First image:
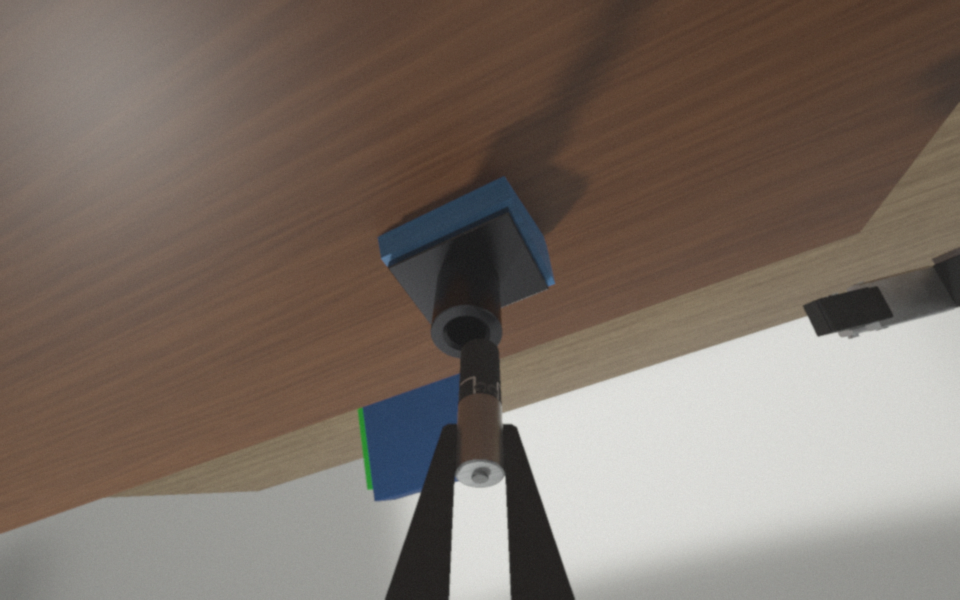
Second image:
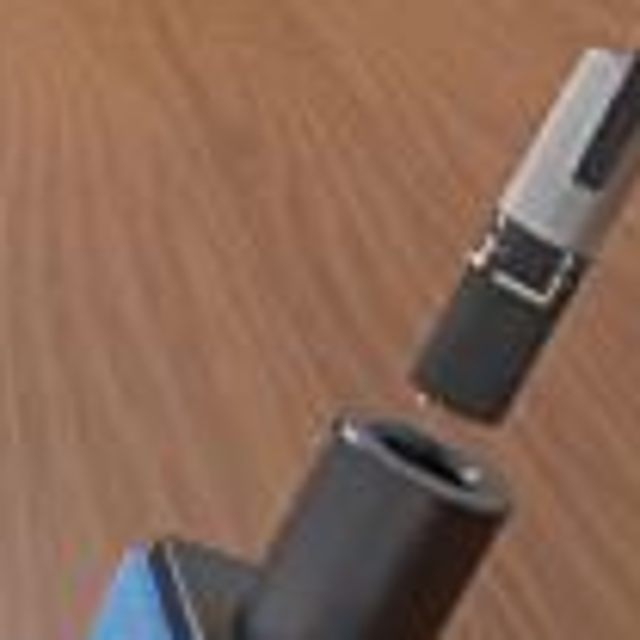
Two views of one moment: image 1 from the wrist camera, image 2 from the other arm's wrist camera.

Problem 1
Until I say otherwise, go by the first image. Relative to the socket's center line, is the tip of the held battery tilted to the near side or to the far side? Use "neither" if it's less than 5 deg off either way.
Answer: neither

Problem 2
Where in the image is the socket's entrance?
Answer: [466, 334]

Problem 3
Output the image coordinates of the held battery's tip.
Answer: [479, 352]

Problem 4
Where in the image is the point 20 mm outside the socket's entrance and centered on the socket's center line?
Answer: [465, 372]

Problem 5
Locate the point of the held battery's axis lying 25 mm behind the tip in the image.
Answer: [479, 405]

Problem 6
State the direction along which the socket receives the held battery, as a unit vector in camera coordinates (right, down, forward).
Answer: [0.00, -0.61, 0.79]

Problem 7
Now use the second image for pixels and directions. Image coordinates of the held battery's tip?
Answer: [453, 402]

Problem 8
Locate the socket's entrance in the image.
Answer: [428, 455]

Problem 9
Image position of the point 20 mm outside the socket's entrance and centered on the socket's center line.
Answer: [497, 330]

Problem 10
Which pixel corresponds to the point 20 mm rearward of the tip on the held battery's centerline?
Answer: [525, 271]

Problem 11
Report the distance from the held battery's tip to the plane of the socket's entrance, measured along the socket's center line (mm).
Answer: 9.6

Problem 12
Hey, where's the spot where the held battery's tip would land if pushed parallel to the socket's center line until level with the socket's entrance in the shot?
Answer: [419, 462]

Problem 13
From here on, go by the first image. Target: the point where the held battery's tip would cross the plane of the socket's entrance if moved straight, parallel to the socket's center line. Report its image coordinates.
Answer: [479, 335]
